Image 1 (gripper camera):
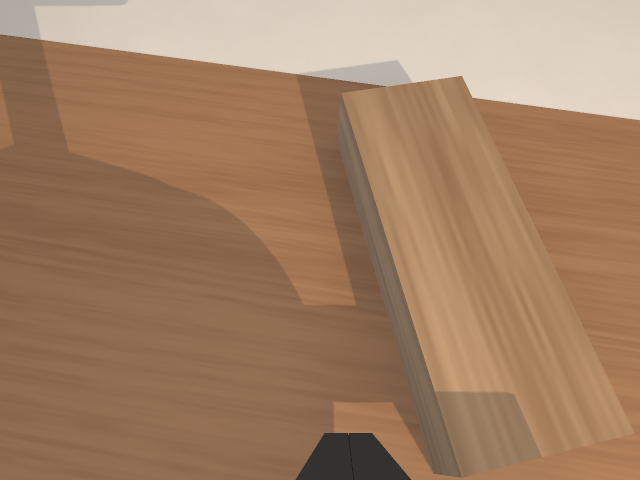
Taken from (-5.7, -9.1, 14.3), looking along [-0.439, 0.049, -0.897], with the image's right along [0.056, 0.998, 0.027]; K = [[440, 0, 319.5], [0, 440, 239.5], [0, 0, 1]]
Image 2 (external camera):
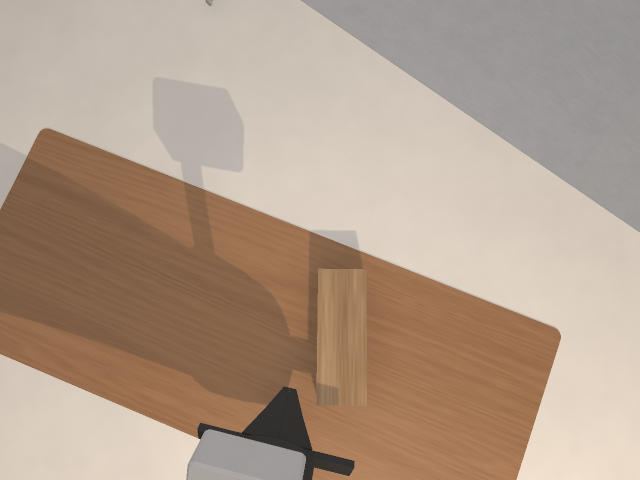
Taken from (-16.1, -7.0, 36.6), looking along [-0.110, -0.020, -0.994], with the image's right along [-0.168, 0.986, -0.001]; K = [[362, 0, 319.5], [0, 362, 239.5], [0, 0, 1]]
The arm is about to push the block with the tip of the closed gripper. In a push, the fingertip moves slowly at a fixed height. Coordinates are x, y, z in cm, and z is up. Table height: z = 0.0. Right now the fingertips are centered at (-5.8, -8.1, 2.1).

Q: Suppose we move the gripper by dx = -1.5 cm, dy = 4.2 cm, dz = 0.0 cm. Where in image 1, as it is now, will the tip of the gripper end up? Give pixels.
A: (498, 378)

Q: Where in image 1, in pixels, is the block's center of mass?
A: (449, 251)

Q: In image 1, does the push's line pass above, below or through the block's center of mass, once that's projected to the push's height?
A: Below it

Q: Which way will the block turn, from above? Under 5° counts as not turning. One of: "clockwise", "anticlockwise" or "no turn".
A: anticlockwise

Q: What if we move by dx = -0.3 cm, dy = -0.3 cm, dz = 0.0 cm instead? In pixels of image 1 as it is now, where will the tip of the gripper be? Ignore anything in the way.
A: (333, 438)

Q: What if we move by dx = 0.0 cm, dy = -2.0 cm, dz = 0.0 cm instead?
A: (268, 456)

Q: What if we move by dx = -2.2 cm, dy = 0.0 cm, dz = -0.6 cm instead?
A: (339, 365)
